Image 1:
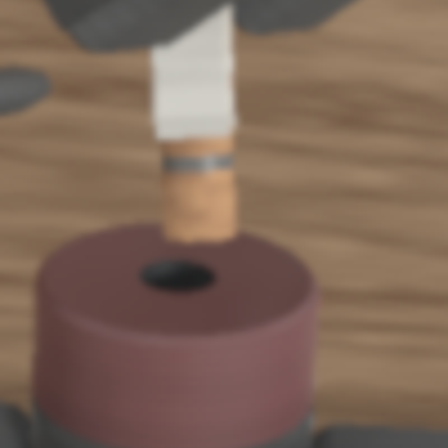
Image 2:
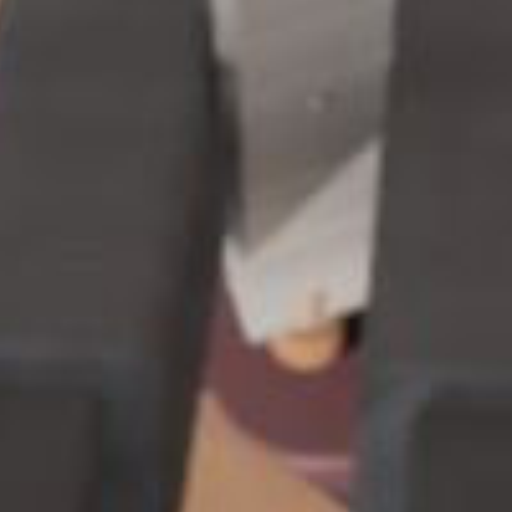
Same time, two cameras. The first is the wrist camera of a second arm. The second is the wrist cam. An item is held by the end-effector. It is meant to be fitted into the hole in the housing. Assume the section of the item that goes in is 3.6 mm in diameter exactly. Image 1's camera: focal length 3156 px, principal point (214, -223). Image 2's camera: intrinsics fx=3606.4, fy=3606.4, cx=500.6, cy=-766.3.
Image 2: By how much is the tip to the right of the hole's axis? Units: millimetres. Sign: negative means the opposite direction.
-0.6
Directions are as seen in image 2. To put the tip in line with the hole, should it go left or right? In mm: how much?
0.6 mm right
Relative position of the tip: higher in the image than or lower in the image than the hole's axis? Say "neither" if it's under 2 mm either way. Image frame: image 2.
neither
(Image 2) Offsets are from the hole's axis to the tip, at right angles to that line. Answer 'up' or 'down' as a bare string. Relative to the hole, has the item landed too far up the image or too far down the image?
down
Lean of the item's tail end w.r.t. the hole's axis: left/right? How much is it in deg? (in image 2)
15° right
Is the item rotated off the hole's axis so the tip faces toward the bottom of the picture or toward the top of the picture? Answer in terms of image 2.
down
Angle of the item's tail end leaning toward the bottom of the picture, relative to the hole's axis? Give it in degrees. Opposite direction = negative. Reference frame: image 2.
-12
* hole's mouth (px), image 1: (177, 276)
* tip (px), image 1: (200, 237)
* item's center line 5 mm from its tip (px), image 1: (196, 136)
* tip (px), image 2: (306, 334)
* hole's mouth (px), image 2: (333, 316)
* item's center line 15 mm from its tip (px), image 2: (304, 193)
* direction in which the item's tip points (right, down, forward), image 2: [-0.04, 0.66, 0.75]
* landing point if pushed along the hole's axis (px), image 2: (321, 346)
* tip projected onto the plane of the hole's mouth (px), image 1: (197, 286)
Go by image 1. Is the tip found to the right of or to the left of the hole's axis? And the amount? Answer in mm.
1.0 mm right
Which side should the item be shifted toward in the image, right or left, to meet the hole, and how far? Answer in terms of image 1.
Left, 1.0 mm
